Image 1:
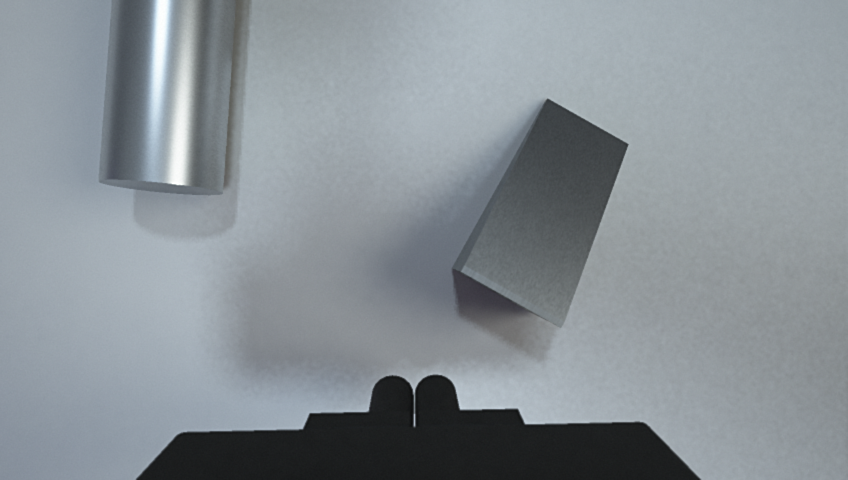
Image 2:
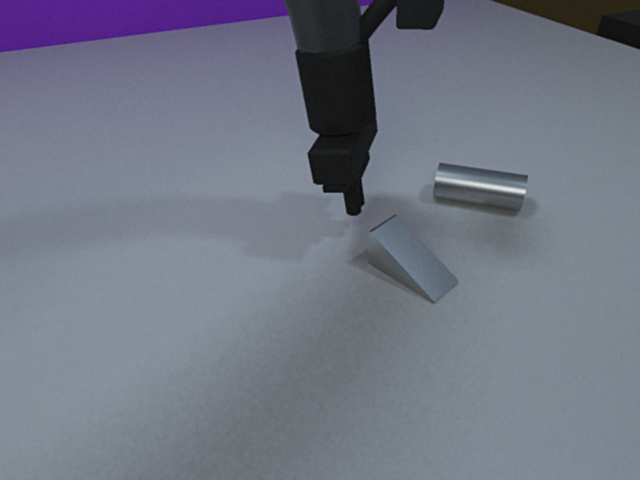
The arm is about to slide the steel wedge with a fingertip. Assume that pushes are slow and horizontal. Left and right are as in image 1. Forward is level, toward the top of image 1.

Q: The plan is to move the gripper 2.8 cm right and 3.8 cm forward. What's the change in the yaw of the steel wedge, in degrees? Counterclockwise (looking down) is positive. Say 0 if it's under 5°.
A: 0

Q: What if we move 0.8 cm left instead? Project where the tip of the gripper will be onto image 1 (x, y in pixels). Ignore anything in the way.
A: (386, 394)
